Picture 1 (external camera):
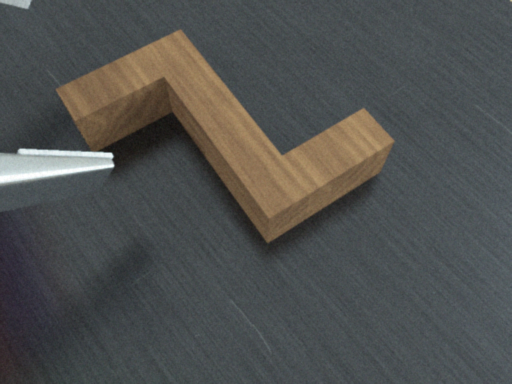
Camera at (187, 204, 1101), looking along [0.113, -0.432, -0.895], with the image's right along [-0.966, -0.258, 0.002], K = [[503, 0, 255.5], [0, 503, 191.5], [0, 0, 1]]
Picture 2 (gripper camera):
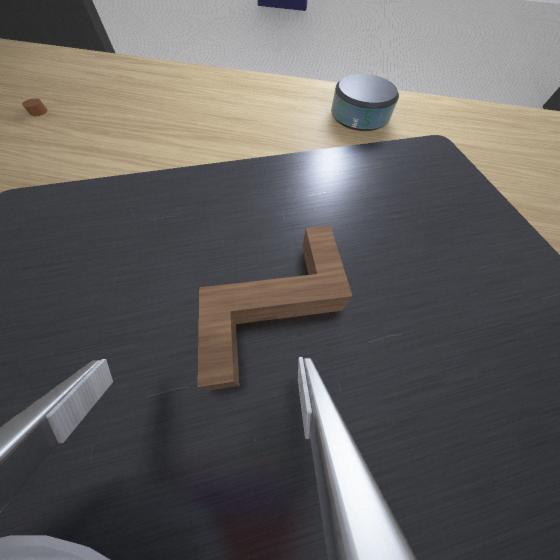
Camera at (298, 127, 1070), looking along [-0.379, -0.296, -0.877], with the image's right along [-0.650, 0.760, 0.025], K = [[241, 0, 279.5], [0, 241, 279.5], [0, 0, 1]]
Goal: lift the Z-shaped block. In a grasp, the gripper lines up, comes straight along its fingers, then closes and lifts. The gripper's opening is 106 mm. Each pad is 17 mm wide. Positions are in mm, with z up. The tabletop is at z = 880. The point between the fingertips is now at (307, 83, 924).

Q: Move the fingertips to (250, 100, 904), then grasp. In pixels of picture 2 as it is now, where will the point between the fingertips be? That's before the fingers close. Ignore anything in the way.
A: (289, 326)

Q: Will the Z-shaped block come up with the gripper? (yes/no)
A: no
